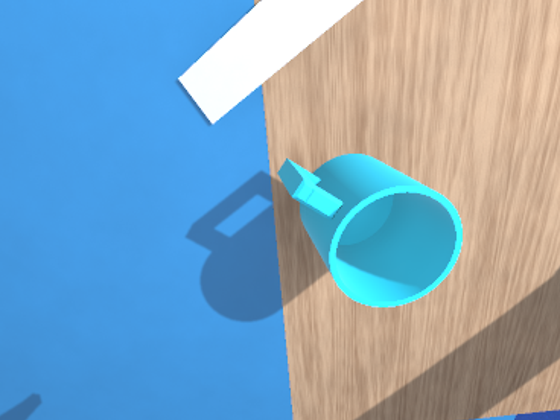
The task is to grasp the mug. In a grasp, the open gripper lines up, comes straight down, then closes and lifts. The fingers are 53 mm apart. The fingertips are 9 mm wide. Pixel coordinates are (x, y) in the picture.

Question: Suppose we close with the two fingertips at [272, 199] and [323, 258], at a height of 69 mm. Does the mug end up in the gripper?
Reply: No
